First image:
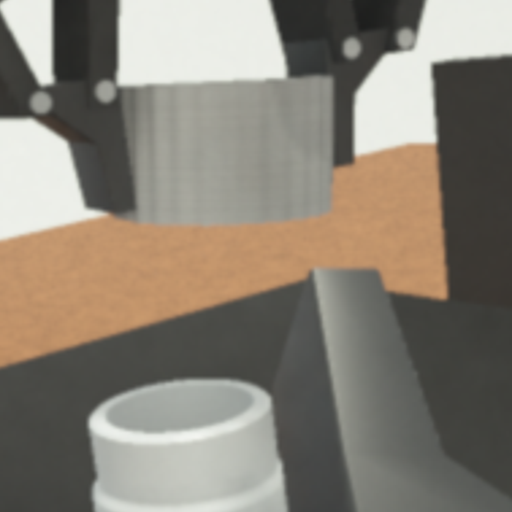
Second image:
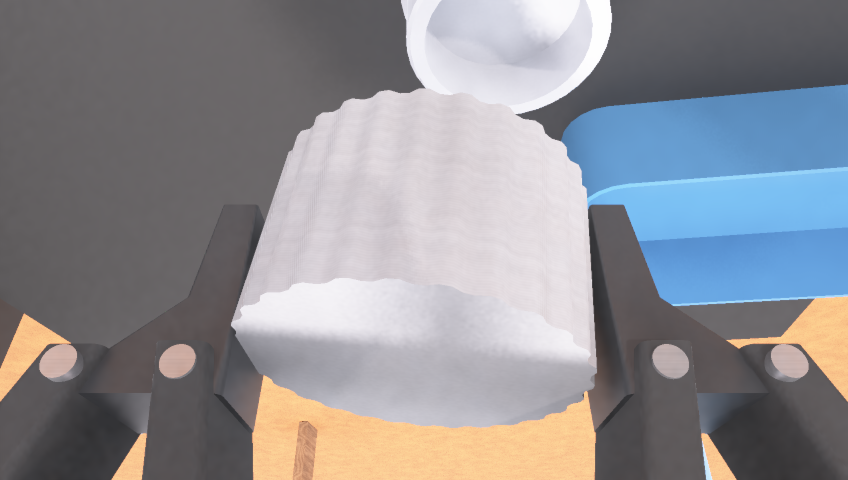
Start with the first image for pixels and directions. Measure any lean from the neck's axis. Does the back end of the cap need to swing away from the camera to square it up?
No
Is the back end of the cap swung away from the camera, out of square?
Yes
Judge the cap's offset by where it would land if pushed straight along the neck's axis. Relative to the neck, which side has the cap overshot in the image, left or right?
Right
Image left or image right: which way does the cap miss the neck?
Image right
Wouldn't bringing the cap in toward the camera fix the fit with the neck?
Yes
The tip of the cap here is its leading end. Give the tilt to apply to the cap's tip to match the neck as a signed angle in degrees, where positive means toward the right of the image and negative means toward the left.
+6°
